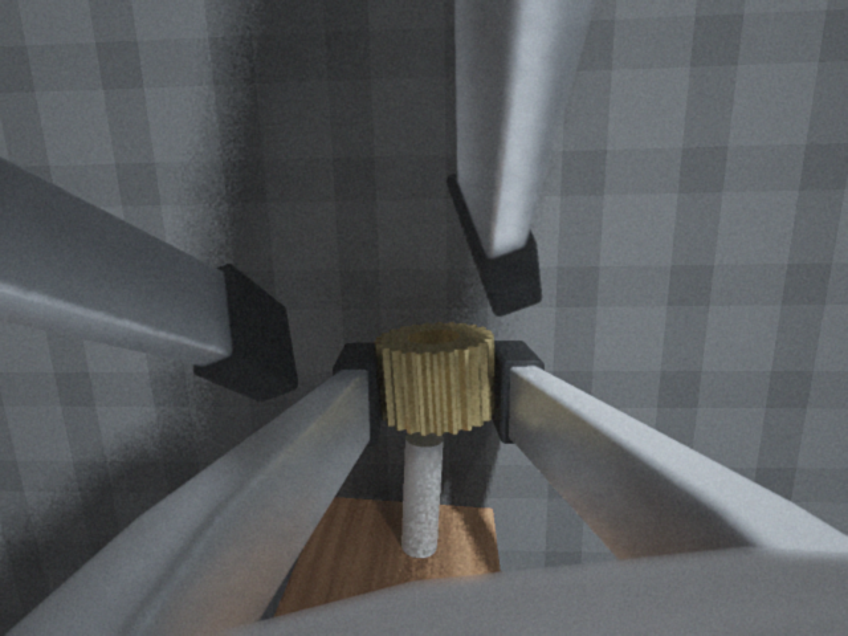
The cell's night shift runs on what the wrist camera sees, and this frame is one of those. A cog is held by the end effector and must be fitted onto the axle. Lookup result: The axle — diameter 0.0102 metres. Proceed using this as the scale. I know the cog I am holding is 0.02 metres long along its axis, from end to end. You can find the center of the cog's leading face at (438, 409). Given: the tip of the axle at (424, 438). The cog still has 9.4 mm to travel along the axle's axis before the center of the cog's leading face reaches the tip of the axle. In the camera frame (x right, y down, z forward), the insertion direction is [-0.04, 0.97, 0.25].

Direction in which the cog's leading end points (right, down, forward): [0.06, 0.97, 0.23]
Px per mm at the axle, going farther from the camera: 1.7
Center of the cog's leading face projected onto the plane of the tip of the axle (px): (436, 442)
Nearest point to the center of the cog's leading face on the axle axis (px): (426, 405)
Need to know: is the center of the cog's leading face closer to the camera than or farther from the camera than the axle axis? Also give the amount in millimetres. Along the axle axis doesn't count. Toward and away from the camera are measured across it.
2.1 mm closer
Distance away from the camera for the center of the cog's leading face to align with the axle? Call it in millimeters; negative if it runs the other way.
2.1
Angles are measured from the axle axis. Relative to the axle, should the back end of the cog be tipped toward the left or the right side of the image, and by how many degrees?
Toward the right side, 6 degrees
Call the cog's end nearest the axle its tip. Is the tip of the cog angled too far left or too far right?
Too far right
